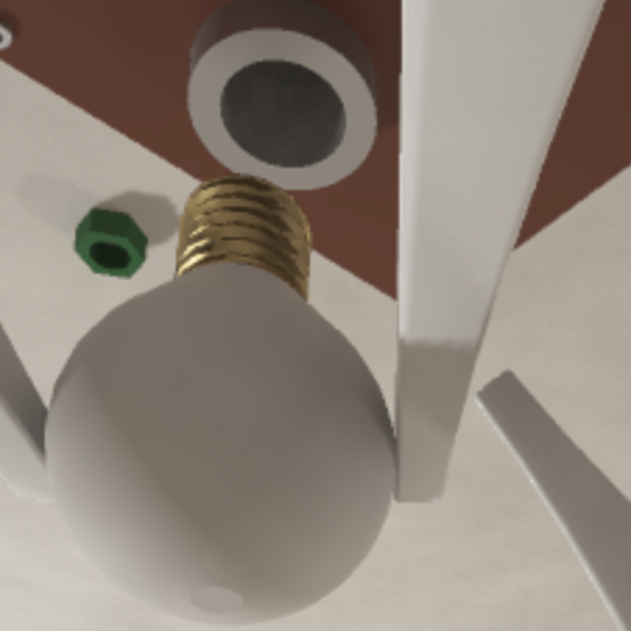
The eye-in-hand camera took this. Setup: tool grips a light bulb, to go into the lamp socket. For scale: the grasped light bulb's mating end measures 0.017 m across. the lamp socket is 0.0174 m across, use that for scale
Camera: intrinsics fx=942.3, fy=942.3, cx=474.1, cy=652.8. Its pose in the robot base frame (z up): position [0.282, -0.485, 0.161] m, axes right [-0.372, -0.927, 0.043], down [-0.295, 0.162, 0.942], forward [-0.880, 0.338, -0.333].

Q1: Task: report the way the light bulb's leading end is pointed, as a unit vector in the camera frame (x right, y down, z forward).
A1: [-0.06, -0.88, 0.47]
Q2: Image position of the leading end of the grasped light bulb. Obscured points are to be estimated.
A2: (247, 228)
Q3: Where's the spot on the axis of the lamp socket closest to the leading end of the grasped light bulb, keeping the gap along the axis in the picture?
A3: (280, 231)
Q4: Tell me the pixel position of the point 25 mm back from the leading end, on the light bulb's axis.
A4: (235, 367)
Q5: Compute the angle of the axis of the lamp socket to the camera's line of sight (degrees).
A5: 41
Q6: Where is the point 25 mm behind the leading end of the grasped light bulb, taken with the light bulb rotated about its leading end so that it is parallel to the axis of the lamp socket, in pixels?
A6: (239, 388)
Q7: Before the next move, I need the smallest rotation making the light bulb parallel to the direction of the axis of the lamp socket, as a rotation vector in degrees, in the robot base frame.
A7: [-4, -8, 0]
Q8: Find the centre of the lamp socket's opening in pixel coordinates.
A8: (283, 117)
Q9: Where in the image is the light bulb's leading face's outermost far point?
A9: (246, 275)
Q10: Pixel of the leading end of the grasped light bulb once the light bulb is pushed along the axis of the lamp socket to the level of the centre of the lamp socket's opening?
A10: (252, 112)
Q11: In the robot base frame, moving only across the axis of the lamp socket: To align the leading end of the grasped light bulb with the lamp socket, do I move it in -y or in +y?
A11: -y
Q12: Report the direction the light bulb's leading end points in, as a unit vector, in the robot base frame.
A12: [-0.13, 0.07, -0.99]
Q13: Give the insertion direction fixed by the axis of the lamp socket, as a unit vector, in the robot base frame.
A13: [0.00, 0.00, -1.00]
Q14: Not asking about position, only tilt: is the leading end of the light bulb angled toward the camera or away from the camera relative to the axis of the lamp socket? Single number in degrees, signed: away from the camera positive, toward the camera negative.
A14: +9
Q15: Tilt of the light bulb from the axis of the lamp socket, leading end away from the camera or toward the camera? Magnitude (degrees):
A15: 9° away
